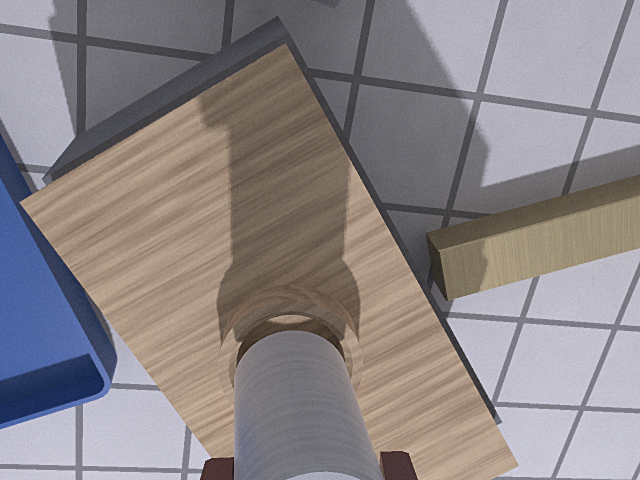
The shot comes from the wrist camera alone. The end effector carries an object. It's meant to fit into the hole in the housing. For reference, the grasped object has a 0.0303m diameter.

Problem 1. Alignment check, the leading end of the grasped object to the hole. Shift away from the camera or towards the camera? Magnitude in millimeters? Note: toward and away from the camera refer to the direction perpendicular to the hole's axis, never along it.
1.0 mm away
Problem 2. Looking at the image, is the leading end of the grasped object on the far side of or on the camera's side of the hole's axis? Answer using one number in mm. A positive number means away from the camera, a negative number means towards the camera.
-1.0
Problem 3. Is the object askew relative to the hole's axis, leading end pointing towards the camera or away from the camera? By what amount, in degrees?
0.2 degrees towards
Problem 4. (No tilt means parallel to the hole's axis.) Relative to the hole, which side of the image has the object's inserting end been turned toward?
Left
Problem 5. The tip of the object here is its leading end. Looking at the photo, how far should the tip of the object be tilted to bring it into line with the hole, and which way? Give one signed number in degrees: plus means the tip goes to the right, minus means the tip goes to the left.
4.1°
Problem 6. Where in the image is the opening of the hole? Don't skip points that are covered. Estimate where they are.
(291, 368)
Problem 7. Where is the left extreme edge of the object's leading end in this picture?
(233, 386)
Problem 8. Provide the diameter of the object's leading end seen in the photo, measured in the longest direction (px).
114
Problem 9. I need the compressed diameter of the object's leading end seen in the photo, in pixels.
99
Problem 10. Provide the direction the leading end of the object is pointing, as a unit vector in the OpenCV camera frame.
[-0.13, -0.31, 0.94]
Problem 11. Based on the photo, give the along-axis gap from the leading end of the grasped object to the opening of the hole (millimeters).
9.2
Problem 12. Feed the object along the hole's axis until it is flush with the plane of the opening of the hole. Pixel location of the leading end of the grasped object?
(290, 364)
